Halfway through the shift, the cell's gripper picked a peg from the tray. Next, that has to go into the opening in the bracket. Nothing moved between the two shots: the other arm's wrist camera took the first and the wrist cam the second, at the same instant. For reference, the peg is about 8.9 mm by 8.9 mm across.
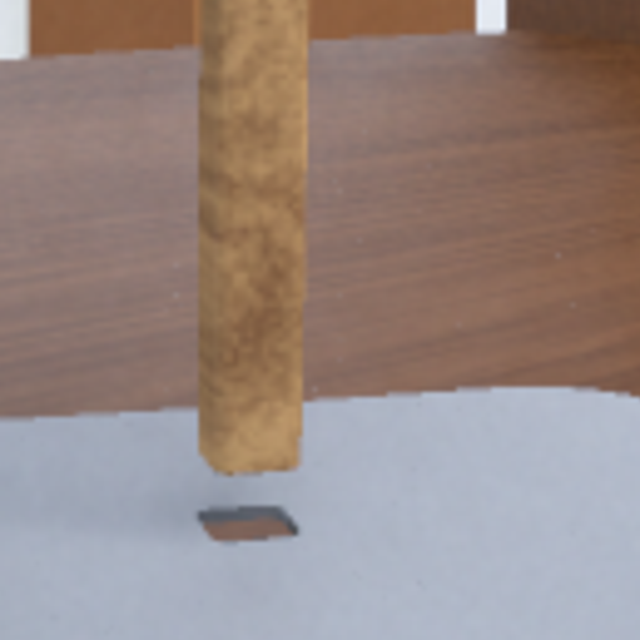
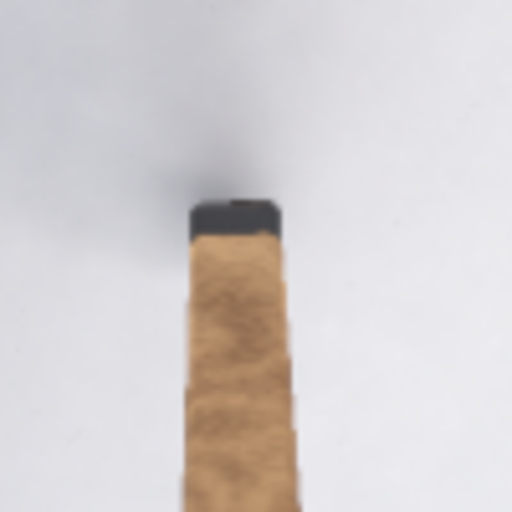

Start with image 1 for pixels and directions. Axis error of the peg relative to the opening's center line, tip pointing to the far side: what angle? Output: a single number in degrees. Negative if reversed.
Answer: 0.1

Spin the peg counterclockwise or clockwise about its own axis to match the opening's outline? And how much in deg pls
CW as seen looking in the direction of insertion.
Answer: 0.0°

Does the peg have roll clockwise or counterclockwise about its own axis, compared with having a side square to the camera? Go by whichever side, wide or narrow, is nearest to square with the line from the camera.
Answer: counterclockwise

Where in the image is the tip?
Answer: (248,458)

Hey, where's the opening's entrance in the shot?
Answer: (247,523)

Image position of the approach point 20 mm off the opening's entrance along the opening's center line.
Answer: (250,330)

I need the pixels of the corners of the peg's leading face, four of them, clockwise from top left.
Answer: (194,448), (279,441), (304,470), (215,477)

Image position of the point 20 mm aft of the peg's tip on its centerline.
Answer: (250,261)

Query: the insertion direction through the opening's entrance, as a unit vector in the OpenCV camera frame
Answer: [-0.03, 0.98, 0.20]

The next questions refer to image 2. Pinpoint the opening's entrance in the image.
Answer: (235,244)

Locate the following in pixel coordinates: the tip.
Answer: (236,276)

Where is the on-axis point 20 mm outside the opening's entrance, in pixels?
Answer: (239,345)

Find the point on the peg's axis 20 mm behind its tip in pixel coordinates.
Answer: (239,385)

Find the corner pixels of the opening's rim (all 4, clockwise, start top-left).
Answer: (187,202), (282,199), (282,285), (191,288)

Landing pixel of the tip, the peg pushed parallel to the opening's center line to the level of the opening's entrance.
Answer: (235,244)

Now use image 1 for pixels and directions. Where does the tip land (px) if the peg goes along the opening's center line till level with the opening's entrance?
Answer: (247,523)

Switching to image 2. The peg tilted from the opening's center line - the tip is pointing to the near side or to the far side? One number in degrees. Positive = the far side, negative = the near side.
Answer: 0.0

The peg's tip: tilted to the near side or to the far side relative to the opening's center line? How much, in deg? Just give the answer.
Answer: 0.0°
